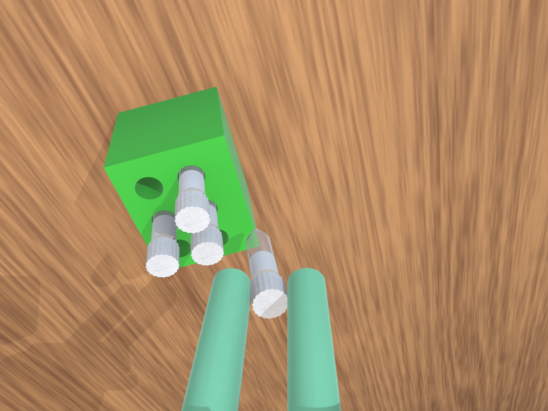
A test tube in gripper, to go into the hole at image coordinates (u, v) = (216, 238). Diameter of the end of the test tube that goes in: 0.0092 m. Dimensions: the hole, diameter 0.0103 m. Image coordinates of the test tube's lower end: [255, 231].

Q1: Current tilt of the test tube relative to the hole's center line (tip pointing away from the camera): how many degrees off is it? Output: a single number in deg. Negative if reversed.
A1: 12
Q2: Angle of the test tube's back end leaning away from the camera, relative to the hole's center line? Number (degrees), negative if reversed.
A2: -12
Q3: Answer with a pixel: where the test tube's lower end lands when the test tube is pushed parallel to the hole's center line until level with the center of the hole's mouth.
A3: [253, 218]
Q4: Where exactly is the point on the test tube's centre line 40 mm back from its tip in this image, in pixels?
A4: [268, 293]
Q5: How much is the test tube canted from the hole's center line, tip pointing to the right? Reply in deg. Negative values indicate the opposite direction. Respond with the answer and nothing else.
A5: 1
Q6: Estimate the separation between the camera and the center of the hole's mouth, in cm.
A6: 18.3 cm
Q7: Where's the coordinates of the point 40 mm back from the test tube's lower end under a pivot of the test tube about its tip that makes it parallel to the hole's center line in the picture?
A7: [272, 311]
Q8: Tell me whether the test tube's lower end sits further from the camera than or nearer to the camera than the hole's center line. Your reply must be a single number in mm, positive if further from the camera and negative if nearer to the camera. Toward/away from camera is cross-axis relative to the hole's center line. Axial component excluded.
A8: -8
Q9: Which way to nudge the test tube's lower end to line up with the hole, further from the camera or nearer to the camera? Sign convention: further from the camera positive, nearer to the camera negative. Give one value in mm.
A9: 8
